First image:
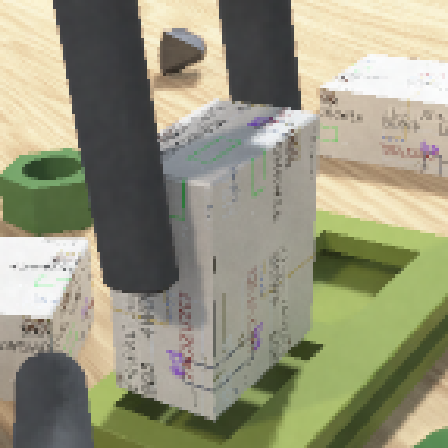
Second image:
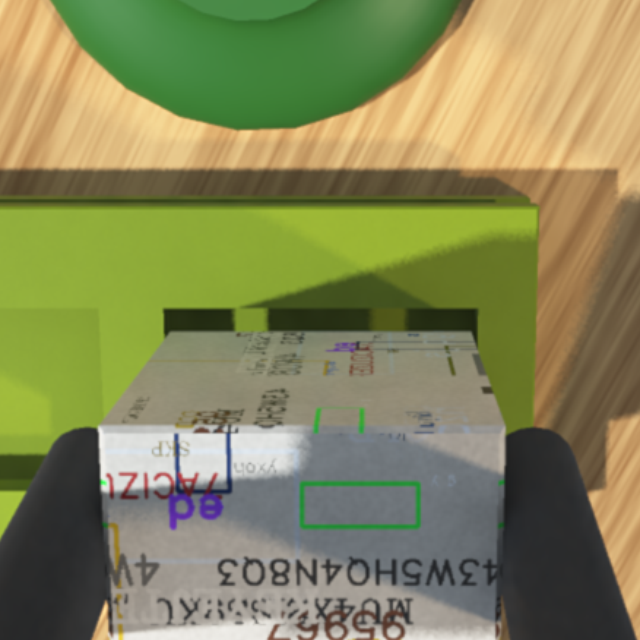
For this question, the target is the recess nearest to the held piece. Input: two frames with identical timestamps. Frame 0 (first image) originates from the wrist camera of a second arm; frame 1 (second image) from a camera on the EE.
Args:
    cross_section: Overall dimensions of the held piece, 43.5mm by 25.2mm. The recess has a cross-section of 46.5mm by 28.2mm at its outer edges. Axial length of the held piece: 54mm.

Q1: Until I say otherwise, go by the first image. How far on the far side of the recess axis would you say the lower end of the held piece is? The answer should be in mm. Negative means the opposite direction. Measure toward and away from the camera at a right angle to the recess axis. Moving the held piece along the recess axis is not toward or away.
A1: 0.5
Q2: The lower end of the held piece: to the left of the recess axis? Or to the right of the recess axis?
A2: Left
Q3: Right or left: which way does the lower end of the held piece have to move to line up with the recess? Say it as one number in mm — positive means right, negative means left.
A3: 1.1
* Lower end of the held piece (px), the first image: (216, 359)
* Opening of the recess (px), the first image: (221, 374)
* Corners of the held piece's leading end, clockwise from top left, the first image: (120, 387), (219, 307), (307, 332), (213, 420)
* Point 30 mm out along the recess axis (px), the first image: (220, 256)
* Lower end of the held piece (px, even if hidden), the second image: (321, 415)
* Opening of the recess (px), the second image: (321, 400)
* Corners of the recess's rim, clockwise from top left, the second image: (163, 308), (478, 307), (475, 490), (169, 490)
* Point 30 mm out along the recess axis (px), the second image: (313, 458)
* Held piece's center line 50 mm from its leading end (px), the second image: (304, 529)
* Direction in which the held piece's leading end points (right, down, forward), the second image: [0.00, -0.22, 0.98]
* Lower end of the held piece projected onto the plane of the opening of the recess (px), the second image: (322, 408)
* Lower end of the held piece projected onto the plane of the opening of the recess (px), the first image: (216, 373)
